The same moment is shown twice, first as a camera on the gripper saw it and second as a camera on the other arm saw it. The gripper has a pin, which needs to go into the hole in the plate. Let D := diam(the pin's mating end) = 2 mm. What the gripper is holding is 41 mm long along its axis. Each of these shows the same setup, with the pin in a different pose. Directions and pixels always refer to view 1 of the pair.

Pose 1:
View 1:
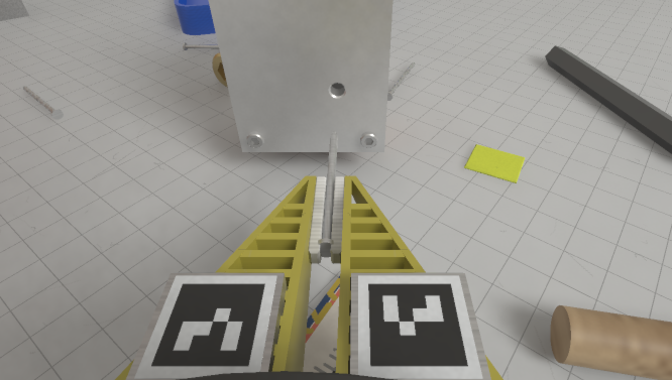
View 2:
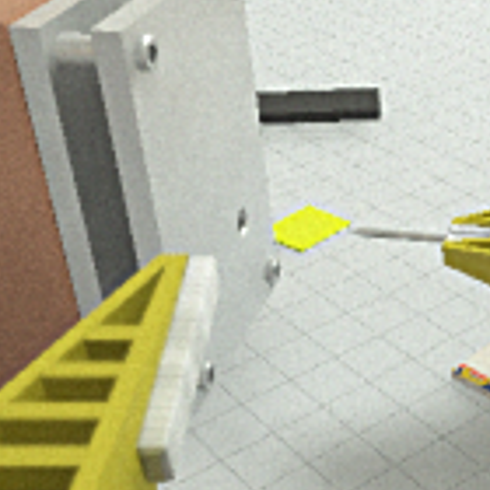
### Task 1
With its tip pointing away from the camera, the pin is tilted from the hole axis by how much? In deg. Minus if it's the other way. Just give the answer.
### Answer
0.0
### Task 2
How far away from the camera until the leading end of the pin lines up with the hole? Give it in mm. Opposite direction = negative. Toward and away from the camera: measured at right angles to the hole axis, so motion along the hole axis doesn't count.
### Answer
0.0
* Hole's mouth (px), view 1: [337, 90]

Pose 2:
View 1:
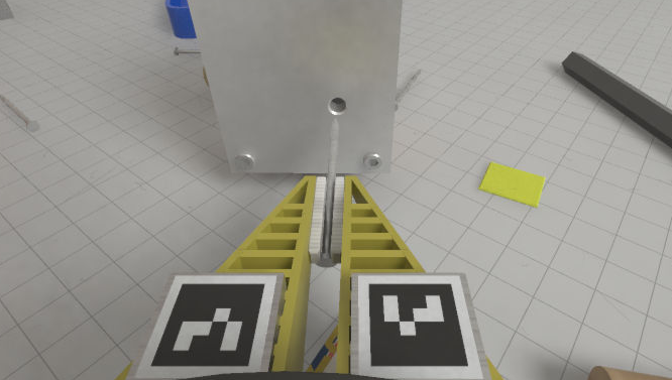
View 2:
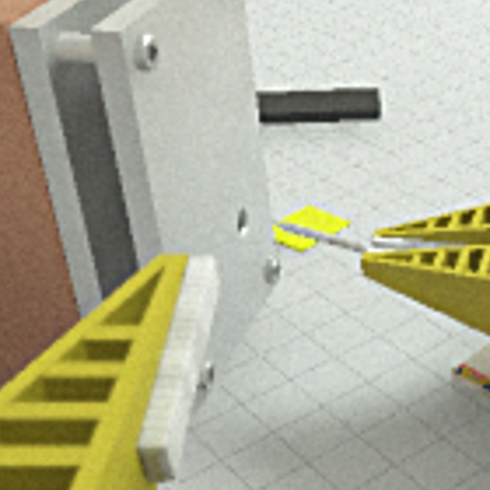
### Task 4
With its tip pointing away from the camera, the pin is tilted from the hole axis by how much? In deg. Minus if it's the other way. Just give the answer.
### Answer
-12.7
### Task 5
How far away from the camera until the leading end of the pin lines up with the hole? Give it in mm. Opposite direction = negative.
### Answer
+0.5
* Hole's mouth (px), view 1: [337, 106]

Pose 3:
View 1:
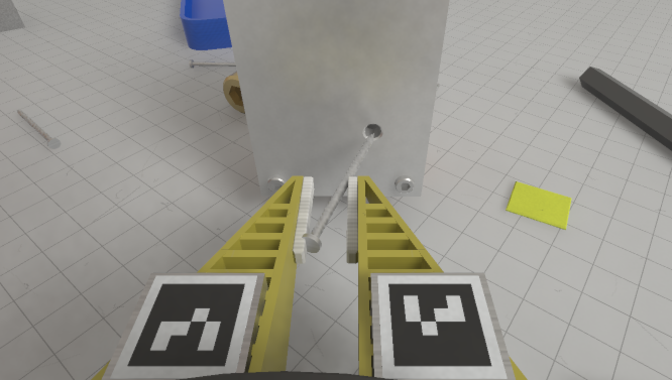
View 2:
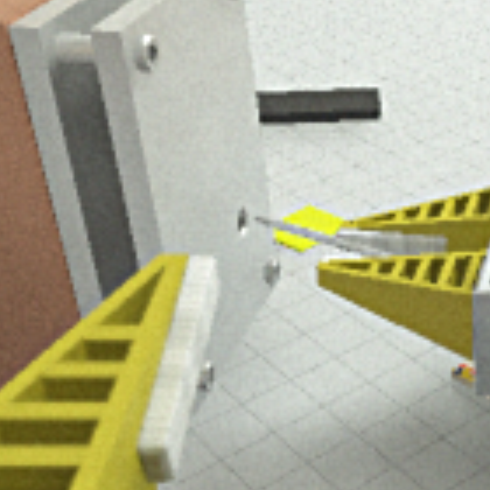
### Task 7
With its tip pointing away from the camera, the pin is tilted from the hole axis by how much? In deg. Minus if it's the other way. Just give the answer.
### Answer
+1.7
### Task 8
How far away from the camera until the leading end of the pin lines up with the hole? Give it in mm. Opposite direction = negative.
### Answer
+1.3
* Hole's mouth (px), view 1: [372, 132]
